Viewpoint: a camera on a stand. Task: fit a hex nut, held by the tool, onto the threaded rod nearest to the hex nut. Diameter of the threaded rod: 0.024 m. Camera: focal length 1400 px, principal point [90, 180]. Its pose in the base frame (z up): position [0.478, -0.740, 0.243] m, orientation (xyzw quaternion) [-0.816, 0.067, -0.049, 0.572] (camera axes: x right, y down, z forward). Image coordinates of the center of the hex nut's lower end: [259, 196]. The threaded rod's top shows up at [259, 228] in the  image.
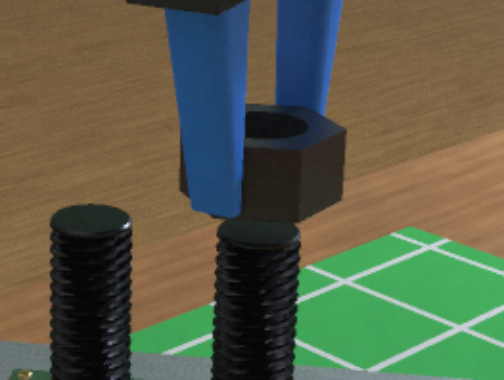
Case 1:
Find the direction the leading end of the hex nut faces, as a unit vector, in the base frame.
[0.01, 0.00, -1.00]
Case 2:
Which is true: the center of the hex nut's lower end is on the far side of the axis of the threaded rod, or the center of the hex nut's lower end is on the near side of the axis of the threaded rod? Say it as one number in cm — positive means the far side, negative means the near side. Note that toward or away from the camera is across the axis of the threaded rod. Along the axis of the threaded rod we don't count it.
+0.01
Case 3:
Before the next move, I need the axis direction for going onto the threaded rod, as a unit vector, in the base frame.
[0.00, 0.00, -1.00]
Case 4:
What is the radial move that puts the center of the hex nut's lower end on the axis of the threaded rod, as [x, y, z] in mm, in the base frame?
[0.2, -0.1, 0.0]
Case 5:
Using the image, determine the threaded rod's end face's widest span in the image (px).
79 px
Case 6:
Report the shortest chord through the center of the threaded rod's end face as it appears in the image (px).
29 px
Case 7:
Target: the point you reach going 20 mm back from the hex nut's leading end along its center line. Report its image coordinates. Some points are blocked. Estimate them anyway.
[262, 126]
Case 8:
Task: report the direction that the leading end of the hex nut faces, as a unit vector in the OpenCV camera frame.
[0.00, 0.94, 0.34]
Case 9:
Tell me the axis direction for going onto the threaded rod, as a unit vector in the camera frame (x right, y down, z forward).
[0.00, 0.94, 0.34]
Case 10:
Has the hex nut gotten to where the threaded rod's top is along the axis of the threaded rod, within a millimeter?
no
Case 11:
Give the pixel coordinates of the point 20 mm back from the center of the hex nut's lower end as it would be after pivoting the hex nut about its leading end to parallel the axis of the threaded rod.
[263, 126]
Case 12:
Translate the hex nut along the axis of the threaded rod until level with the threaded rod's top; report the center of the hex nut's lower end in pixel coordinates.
[258, 228]
